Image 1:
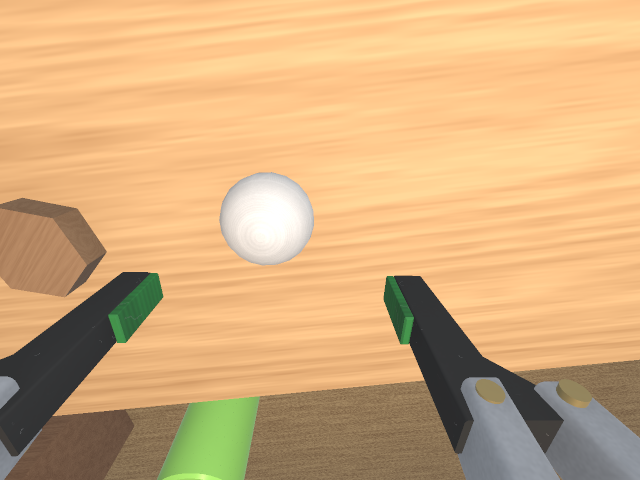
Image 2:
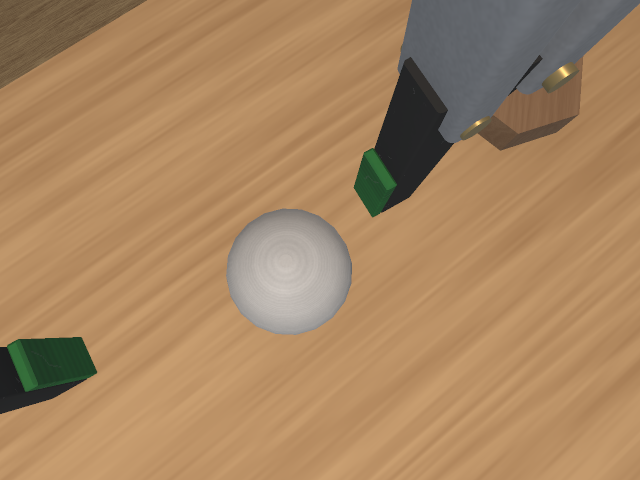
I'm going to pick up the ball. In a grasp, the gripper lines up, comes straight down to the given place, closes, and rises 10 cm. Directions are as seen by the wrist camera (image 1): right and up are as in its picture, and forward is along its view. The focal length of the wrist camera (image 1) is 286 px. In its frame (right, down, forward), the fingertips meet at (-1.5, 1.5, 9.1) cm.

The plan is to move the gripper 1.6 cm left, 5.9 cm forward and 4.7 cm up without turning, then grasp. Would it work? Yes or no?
No
